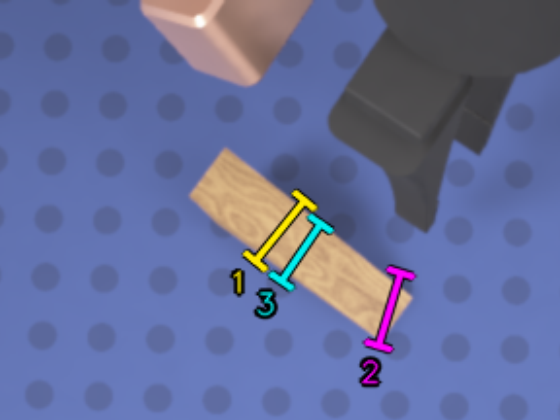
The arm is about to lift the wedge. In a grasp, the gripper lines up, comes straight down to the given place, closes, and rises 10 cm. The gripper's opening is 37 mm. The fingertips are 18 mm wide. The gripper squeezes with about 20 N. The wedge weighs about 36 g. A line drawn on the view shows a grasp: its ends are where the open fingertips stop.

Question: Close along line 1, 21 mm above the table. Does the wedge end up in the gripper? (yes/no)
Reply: yes
